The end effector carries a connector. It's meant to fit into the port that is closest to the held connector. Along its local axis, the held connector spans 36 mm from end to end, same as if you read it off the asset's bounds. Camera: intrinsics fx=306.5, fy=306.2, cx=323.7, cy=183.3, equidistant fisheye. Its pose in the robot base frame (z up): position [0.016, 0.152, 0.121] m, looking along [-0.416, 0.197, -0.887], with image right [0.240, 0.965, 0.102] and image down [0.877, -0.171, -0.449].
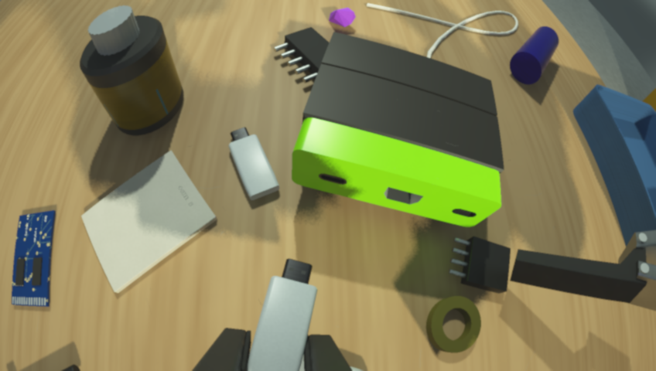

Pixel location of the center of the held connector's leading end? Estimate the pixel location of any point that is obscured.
(299, 262)
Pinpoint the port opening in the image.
(332, 179)
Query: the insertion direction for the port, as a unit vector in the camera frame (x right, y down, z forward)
[0.23, -0.86, 0.46]
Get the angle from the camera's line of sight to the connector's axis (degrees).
69 deg
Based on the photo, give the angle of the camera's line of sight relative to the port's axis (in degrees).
61 deg
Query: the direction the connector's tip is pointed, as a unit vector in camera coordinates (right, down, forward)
[0.19, -0.78, 0.60]
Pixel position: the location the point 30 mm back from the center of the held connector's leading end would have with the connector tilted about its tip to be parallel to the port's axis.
(274, 356)
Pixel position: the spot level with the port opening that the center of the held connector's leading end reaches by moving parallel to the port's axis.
(324, 169)
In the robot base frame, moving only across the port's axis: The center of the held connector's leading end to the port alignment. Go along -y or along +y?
+y
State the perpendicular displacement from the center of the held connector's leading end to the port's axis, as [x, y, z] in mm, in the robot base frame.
[1.7, 3.3, -5.6]
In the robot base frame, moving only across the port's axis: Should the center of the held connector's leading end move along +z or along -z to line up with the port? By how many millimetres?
-z, 5.6 mm
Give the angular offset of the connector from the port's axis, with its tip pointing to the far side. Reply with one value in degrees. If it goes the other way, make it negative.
9
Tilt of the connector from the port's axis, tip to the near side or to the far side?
far side
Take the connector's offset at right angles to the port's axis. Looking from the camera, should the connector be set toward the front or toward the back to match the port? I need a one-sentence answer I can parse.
It should be set toward the back.
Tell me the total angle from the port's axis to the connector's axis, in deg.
9 deg
